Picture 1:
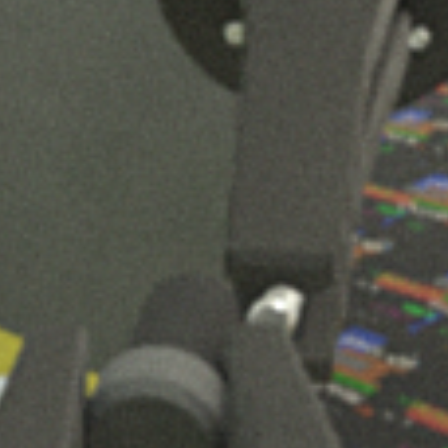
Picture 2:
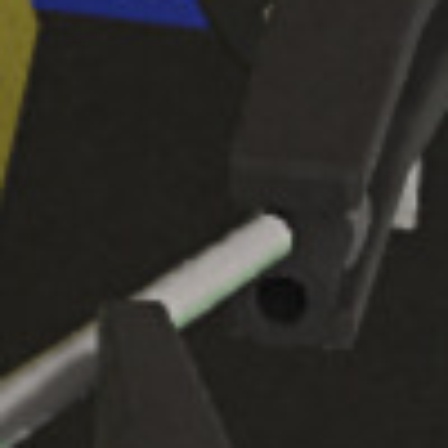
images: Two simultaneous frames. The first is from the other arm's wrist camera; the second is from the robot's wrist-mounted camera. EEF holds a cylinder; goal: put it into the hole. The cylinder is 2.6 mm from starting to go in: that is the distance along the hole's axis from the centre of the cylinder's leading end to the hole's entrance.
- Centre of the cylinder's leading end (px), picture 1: x=270, y=323
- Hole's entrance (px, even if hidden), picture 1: x=191, y=320
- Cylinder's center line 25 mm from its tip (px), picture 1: x=277, y=311
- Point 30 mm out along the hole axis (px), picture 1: x=218, y=238
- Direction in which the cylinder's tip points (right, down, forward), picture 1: [-0.14, 0.03, -0.99]
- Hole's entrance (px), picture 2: x=279, y=302
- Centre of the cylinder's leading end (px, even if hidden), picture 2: x=271, y=235
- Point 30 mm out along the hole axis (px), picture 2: x=234, y=417
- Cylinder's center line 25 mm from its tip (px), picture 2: x=157, y=311
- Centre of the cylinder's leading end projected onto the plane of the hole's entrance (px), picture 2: x=275, y=228
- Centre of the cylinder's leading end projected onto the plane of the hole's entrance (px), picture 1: x=268, y=332
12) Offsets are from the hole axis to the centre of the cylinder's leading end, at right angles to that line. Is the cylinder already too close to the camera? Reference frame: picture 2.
Yes
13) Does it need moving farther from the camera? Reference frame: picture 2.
Yes.
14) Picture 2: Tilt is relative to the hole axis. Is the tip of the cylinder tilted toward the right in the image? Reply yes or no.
yes
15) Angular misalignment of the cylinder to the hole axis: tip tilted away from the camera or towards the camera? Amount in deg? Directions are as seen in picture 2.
Towards, 7°
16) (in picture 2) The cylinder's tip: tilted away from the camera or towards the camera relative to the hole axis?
Towards
